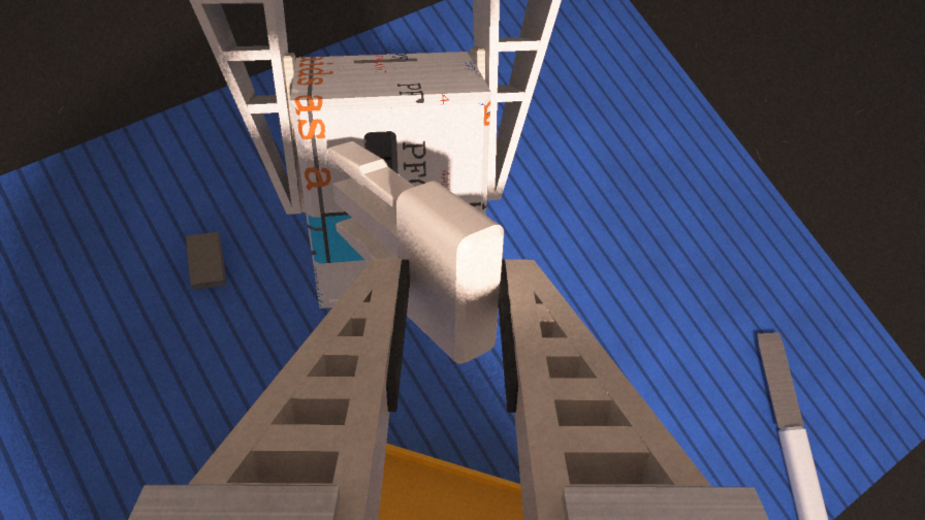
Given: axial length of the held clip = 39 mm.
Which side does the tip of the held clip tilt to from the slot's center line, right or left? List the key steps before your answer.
Tip at (344, 187)
30 mm back along its center line: (444, 270)
If it were straight, that would be at (348, 289)
The difference has a component of 98.7 px right
At about 7.0 px/mm, that's 98.7 / 7.0 = 14.1 mm
Its rear end leans asin(14.1 / 30) = 28° that way, so its tip points left
So: Left
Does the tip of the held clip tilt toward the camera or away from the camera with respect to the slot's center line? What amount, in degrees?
Toward, 2°
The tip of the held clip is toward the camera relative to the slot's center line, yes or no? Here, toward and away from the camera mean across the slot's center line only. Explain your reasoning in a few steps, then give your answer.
Tip at (344, 187), slot at (382, 181)
Gap along the axis ≈ 4.2 mm
Pushed straight in, it lands at (344, 176)
Its miss has a component of 6.6 px toward the camera
Scale that way ≈ 4.89 px/mm
Offset = 6.6 / 4.89 = 1.3 mm
So: Yes
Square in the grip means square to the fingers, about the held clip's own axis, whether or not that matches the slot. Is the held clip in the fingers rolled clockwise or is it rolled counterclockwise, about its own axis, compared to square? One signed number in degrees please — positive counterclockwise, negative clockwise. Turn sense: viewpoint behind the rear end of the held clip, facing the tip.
-1
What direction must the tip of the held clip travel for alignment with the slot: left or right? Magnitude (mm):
Right, 6.9 mm
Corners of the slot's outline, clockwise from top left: (363, 132), (396, 130), (400, 224), (370, 227)
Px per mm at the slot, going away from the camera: 4.8
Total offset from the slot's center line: 7.0 mm
